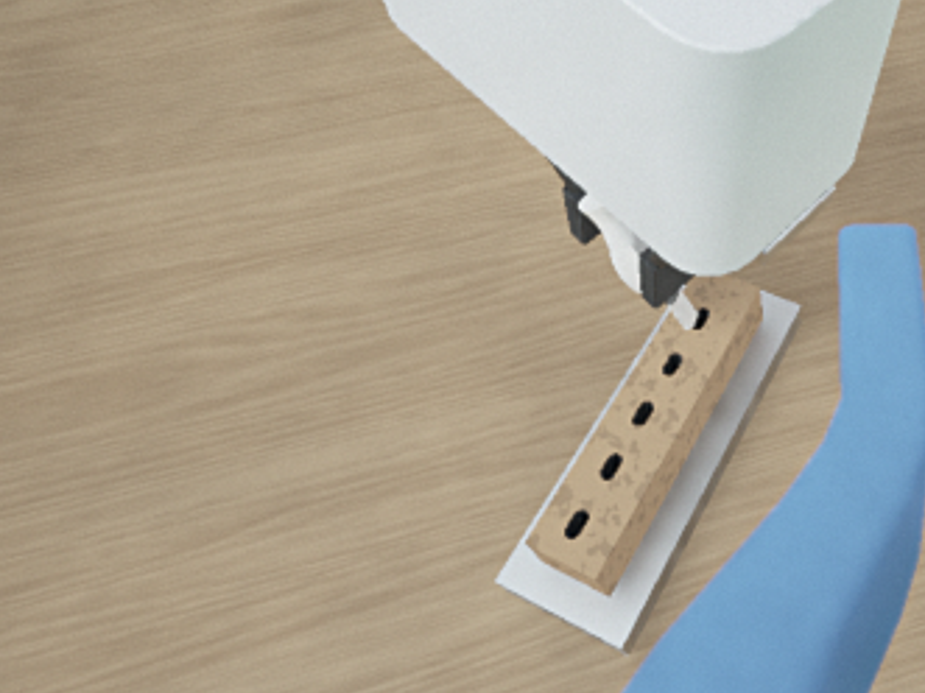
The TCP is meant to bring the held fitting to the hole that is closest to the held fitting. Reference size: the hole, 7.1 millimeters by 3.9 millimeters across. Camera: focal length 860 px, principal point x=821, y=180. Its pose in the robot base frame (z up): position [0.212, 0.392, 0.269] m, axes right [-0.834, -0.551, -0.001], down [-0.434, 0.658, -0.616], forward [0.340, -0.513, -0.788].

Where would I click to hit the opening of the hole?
x=699, y=318

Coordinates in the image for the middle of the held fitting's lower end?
x=690, y=320

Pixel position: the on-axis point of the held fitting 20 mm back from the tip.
x=659, y=277

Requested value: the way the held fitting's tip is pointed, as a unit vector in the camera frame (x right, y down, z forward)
[0.34, 0.70, 0.63]

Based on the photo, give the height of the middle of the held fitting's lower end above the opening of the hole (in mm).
3

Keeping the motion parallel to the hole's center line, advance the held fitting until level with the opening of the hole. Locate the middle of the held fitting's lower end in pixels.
x=691, y=325

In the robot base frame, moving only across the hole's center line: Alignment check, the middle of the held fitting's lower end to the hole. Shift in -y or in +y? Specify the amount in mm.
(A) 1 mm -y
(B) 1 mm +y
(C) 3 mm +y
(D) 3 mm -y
D

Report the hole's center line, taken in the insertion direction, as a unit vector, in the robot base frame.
[0.00, 0.00, -1.00]

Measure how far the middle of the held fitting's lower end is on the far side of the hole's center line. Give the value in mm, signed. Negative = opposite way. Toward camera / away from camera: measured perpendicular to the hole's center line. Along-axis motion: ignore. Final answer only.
-1

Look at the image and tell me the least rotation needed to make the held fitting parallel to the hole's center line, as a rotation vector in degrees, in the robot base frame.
[3, -22, 0]

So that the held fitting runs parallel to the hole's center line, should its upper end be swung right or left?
right

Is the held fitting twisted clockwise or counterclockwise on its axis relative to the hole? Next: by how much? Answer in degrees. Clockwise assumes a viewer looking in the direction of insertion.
Hard to tell from this view: probably between 6.0° counterclockwise and 40.0° counterclockwise. A closer look or another angle would help.

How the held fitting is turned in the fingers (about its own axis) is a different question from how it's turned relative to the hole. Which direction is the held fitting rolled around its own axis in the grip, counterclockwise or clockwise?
counterclockwise

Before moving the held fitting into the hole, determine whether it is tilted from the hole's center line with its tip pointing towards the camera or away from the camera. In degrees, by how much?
15.0° towards

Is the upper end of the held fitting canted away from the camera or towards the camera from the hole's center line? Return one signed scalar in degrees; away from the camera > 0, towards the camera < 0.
15.0
